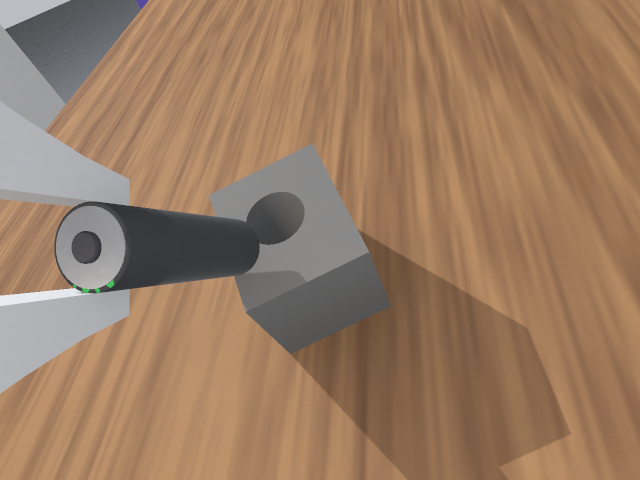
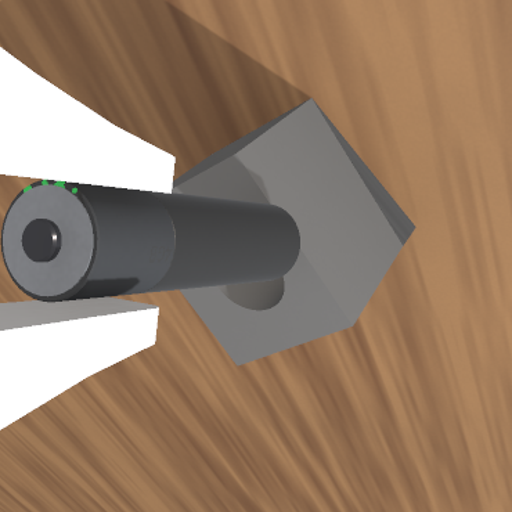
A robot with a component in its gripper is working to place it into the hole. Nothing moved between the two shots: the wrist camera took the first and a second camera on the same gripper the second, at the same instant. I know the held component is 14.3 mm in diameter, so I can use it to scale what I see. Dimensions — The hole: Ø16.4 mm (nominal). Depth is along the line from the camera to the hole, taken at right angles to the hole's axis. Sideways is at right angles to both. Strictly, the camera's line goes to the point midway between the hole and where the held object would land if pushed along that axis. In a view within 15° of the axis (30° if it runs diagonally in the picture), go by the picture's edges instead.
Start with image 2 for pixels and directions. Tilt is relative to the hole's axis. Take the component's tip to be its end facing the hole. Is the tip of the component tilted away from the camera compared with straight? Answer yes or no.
yes

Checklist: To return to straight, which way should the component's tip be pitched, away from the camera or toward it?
The tip should be pitched 20.5° toward the camera.

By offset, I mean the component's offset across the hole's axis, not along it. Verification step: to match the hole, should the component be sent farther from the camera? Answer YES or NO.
YES

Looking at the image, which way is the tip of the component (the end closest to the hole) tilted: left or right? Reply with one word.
right

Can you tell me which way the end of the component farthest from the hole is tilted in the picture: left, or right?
Left
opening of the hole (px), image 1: (274, 217)
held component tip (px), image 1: (234, 247)
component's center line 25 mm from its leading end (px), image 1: (179, 247)
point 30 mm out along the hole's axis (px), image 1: (225, 141)
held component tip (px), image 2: (266, 242)
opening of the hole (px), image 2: (247, 276)
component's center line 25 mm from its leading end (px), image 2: (182, 241)
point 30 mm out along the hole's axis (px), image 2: (156, 372)
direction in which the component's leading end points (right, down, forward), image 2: [0.28, 0.00, 0.96]
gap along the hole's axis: 3 mm
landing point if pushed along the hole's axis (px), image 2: (274, 234)
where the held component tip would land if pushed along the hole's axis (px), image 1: (239, 253)

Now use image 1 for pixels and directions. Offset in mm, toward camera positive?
3 mm
